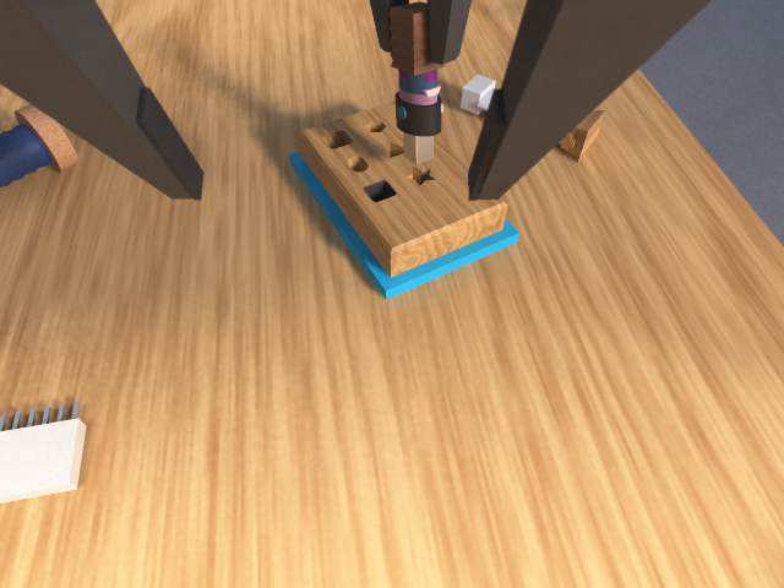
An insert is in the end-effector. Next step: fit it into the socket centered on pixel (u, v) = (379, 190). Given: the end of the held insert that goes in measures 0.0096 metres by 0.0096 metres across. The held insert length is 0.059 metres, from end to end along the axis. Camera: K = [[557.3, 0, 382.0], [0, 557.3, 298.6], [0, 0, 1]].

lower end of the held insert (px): [418, 157]
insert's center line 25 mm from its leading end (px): [418, 100]
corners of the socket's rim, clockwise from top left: [363, 187], [384, 179], [396, 194], [374, 202]
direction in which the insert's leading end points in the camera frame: [0.05, 0.77, 0.64]
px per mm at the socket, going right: 2.3
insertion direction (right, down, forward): [0.01, 0.62, 0.79]
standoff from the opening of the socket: 11.8 mm
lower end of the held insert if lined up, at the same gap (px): [379, 169]
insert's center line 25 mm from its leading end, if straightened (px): [421, 106]
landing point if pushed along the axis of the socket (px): [417, 179]
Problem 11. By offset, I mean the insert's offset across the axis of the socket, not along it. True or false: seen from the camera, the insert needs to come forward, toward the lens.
True
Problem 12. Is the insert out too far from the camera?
Yes
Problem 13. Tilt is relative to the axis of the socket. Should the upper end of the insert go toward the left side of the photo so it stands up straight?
No
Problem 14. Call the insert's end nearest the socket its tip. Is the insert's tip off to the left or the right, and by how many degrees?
The right, 3°
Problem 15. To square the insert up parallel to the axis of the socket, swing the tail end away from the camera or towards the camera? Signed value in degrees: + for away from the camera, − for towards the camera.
-12
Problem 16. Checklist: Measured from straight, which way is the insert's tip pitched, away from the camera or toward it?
The tip is pitched 12° toward the camera.
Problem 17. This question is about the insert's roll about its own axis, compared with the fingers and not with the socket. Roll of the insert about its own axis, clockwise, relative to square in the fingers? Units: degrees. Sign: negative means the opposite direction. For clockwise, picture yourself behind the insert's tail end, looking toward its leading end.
11
